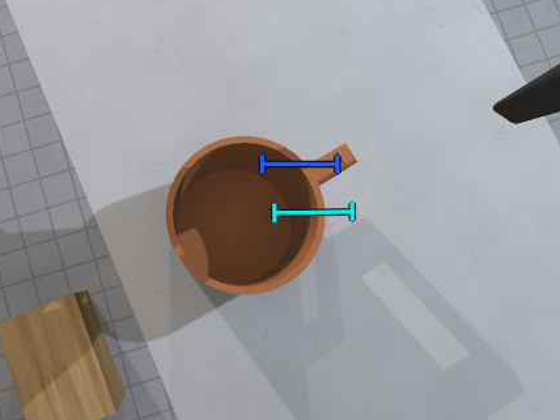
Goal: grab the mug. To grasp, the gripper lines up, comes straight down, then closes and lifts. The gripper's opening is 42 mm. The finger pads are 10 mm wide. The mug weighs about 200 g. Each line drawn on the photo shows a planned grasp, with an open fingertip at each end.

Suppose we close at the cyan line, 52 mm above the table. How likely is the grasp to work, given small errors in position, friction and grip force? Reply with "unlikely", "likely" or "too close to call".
likely
